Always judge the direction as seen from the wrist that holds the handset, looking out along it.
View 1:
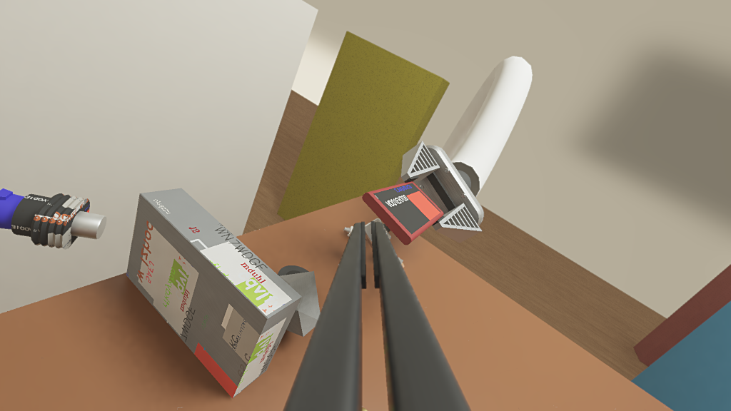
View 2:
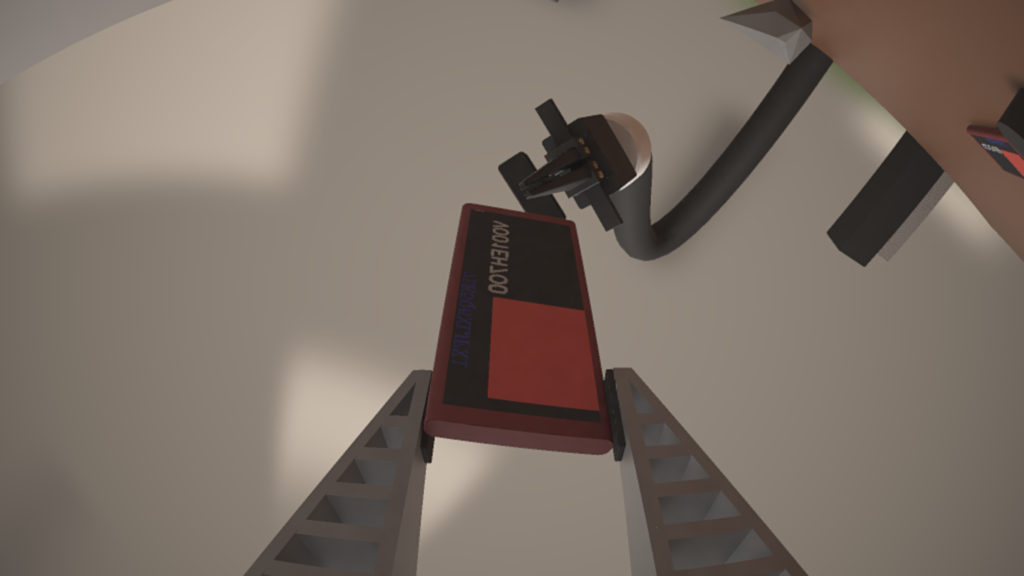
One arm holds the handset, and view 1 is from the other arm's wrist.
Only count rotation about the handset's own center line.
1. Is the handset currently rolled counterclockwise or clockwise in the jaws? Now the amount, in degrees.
12° clockwise
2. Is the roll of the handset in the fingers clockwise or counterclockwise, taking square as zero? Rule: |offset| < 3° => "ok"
clockwise
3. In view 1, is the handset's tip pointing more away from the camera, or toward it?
toward
